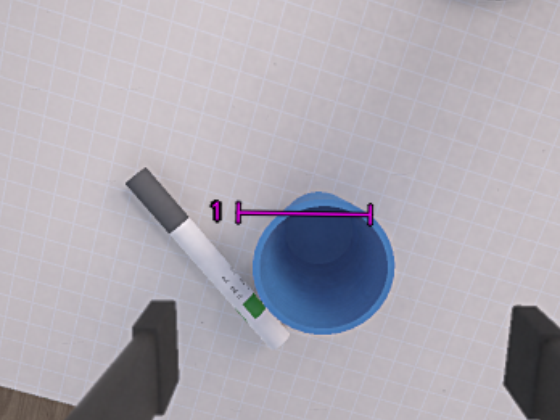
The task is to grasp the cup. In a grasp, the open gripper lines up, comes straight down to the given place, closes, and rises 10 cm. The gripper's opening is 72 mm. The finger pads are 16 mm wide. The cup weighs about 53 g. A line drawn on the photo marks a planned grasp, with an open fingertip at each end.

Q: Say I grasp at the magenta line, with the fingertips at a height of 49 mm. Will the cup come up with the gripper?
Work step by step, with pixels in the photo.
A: Open fingertips: [238, 212] and [370, 214]
Way in: a finger hits the cup at [379, 225].
Answer: No
